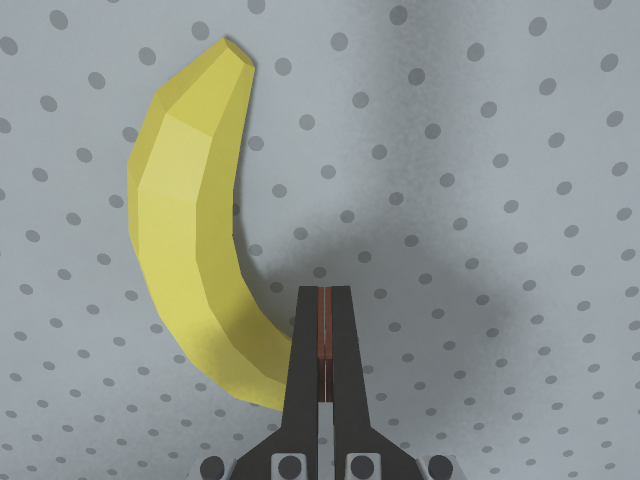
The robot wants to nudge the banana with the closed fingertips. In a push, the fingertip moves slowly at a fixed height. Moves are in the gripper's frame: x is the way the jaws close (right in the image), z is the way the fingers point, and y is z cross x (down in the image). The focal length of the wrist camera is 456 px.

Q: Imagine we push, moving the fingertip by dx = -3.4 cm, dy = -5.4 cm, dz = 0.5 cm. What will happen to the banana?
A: It slides, and turns counterclockwise by about 15° (seen from above).

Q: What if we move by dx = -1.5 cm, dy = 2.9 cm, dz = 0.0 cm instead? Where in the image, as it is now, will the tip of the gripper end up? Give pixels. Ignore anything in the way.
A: (281, 369)

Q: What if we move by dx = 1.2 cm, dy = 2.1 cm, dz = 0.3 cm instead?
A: (360, 346)
